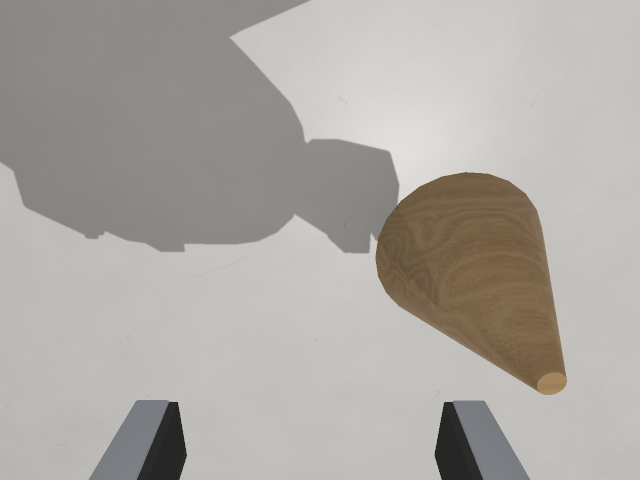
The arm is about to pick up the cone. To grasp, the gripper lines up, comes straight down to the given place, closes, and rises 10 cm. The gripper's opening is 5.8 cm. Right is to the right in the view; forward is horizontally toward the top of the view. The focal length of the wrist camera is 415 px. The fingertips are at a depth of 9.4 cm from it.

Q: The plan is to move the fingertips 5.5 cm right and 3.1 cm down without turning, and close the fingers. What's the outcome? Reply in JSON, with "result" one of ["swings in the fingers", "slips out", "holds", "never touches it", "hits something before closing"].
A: {"result": "holds"}

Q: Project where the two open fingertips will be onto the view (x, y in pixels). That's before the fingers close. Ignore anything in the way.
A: (399, 339) and (593, 340)
